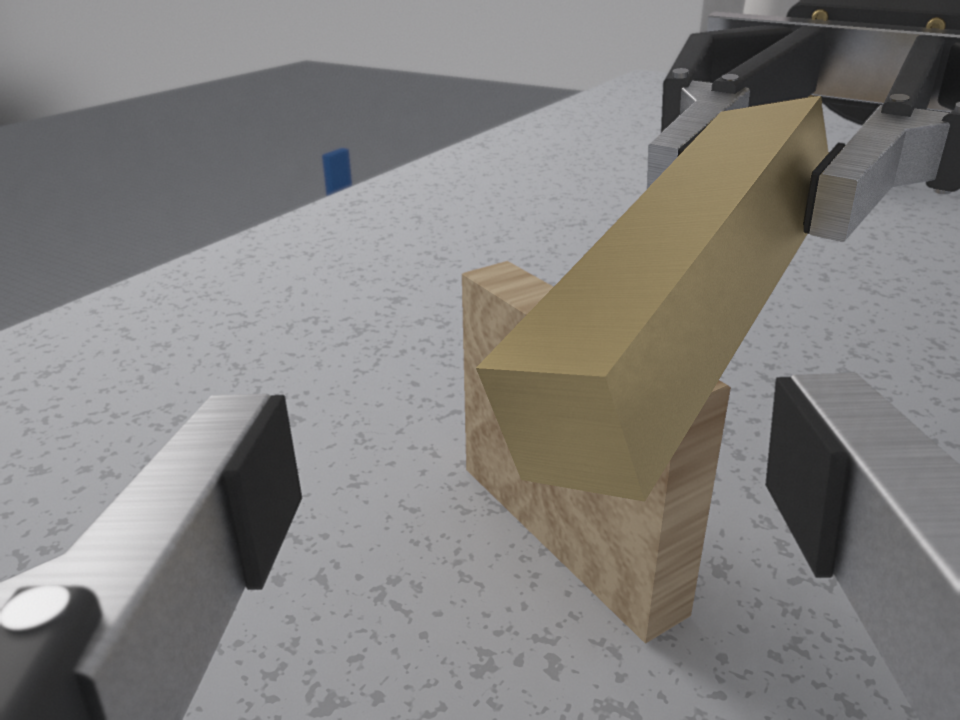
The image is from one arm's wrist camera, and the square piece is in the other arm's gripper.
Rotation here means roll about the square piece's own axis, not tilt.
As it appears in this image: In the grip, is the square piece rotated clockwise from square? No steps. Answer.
no
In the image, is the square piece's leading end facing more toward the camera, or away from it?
toward
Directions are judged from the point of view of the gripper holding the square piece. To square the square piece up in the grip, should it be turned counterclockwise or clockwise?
counterclockwise
